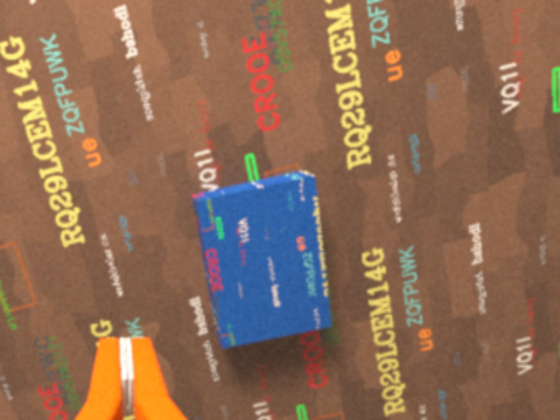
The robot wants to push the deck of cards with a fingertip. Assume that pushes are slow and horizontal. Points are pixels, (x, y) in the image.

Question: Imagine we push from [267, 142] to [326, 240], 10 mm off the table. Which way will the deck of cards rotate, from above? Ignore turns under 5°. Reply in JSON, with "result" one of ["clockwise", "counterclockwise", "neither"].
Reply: {"result": "clockwise"}
